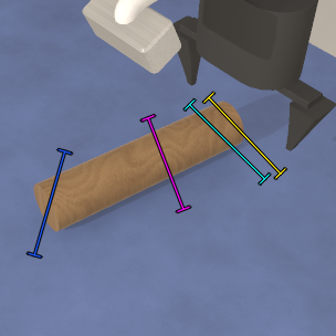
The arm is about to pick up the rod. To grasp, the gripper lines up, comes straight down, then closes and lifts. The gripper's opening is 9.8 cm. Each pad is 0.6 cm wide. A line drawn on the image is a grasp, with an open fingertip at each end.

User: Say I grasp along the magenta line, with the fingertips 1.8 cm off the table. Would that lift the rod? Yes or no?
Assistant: Yes
